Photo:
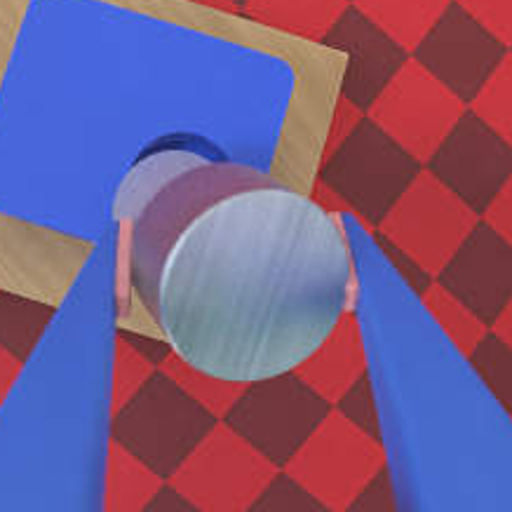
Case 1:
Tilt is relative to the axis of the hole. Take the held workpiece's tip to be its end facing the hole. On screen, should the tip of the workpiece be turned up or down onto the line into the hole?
down

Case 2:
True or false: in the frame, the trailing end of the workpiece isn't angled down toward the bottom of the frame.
False

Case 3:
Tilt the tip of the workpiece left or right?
Right

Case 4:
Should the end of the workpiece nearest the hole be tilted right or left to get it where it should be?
right

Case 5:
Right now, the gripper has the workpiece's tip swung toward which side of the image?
Left

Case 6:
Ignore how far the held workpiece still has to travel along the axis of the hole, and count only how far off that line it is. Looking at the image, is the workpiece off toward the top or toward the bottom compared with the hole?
It's off toward the bottom of the image.

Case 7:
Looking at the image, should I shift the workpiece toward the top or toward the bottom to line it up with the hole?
Shift it toward the top of the image.

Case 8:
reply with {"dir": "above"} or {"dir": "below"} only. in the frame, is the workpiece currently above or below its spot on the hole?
{"dir": "below"}

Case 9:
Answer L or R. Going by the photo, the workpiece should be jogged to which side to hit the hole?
R
